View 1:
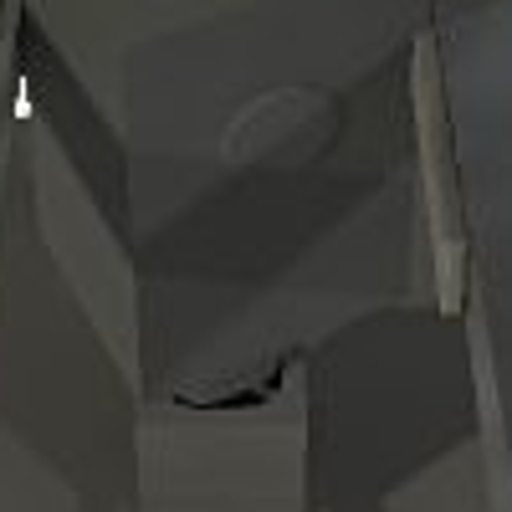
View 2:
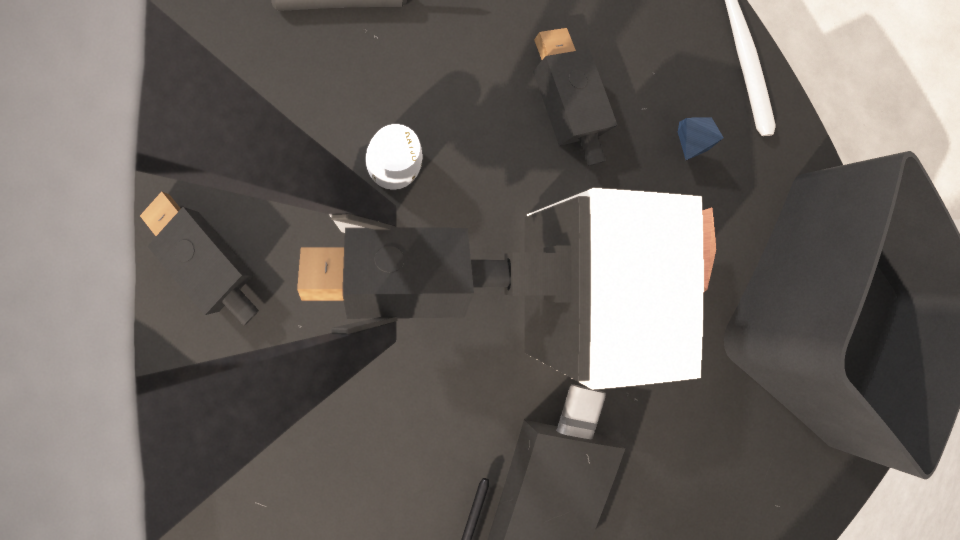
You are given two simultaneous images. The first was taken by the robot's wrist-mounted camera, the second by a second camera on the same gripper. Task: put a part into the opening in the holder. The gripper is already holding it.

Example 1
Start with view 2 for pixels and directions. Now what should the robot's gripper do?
Turn the part 27 deg clockwise, as seen from its tail end. Then push it straight in.
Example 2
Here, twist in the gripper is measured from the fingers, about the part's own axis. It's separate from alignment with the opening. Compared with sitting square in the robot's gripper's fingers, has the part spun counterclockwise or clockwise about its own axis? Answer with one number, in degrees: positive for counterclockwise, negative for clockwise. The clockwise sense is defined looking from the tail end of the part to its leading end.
+27
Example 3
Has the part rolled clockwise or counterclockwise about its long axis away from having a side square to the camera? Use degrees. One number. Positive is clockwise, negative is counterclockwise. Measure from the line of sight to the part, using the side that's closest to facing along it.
-27
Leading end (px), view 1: [224, 369]
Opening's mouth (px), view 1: [221, 373]
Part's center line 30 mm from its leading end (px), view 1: [218, 81]
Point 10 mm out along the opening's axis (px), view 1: [219, 286]
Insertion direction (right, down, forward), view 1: [0.00, 0.70, 0.71]
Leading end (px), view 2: [507, 273]
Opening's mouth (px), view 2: [508, 274]
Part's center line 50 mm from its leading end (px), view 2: [328, 274]
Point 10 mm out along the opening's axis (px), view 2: [473, 274]
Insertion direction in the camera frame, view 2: [0.98, 0.00, 0.20]
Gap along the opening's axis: 0.04 cm
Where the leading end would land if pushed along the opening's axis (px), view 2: [508, 273]
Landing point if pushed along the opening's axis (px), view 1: [224, 372]
